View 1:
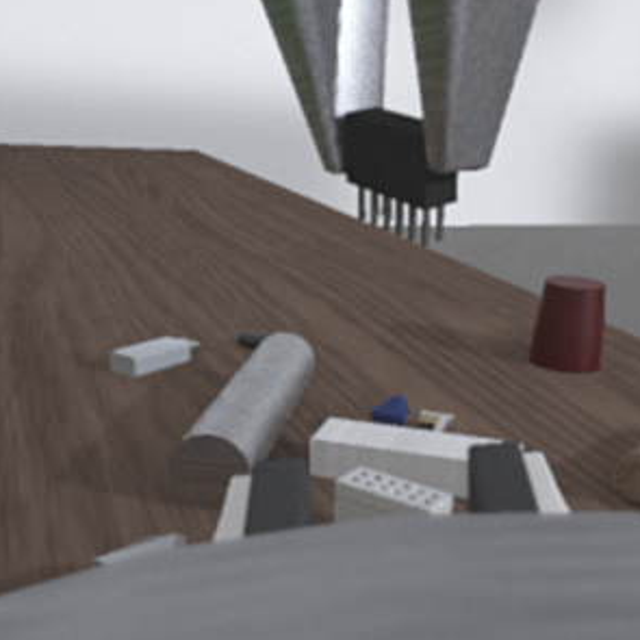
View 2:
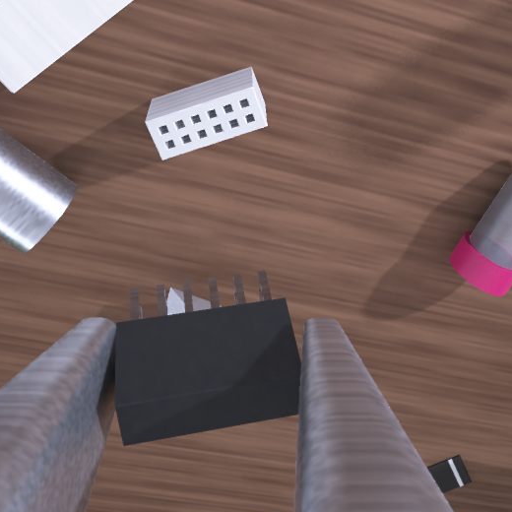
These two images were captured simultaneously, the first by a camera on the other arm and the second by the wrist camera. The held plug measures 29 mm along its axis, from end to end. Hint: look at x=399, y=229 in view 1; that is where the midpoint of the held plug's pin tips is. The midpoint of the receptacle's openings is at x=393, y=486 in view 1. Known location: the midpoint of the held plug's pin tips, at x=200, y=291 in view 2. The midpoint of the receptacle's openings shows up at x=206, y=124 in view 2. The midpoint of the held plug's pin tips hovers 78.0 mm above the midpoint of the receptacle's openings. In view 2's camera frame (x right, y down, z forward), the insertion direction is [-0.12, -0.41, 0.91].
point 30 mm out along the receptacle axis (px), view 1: x=399, y=393
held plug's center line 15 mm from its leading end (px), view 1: x=399, y=174
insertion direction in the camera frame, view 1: [-0.06, 0.94, 0.34]
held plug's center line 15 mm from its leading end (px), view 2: x=206, y=348
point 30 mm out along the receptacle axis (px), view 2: x=202, y=168
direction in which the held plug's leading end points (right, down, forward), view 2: [-0.22, -0.55, 0.81]
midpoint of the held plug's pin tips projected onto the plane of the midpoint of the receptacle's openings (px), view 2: x=211, y=137
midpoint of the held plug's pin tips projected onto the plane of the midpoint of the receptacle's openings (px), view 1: x=384, y=491
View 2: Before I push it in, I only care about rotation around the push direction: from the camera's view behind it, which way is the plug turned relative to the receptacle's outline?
Clockwise
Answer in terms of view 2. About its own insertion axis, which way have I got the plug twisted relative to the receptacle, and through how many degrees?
Clockwise, through 17 degrees.
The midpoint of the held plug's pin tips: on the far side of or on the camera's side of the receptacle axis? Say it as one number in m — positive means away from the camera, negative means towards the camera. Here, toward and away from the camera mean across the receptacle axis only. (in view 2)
+0.0043
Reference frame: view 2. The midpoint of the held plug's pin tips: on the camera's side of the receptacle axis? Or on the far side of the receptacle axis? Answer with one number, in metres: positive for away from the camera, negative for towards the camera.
+0.0043
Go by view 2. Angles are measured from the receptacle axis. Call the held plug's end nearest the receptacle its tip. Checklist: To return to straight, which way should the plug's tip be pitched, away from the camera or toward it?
The tip should be pitched 9° away from the camera.
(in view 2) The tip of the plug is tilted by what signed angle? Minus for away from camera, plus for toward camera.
+9°
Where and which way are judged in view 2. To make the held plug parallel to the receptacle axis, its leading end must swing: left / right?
right
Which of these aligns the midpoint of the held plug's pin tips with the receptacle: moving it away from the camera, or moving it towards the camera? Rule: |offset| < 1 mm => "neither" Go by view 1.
away
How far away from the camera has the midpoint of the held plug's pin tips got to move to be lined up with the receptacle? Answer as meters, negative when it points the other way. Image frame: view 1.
+0.0038
